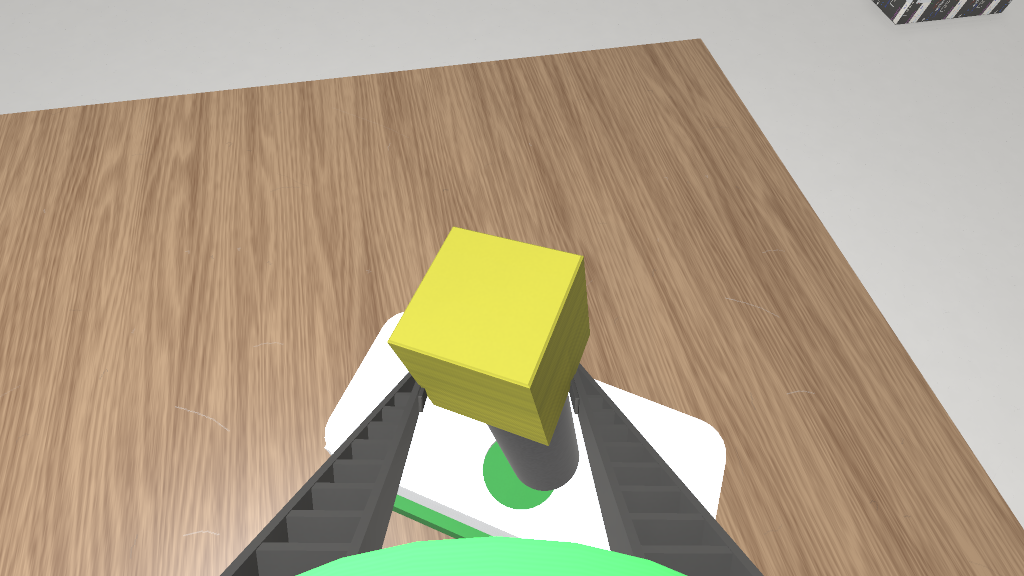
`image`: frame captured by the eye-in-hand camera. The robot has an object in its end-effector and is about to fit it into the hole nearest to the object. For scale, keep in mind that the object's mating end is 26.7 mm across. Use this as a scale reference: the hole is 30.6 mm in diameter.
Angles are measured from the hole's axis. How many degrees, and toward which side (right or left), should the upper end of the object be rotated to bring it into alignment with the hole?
12° to the right
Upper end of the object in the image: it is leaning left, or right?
left
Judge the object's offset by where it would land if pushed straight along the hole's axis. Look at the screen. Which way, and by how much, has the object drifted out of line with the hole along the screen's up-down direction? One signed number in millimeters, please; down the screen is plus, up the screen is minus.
-3.0 mm
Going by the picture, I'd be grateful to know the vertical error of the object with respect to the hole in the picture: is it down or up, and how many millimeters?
Up, 3.0 mm
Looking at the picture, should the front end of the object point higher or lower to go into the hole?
higher
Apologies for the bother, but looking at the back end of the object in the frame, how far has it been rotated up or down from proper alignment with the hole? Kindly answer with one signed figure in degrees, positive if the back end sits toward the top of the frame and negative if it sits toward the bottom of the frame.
+3°
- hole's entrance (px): [520, 469]
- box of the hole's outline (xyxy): [482, 431, 558, 509]
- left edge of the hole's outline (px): [482, 468]
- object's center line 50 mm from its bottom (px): [527, 408]
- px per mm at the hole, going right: 2.5
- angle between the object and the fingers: 50°
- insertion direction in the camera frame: [-0.05, 0.51, 0.86]
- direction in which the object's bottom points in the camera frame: [0.16, 0.55, 0.82]
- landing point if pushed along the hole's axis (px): [542, 461]
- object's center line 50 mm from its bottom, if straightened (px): [561, 415]
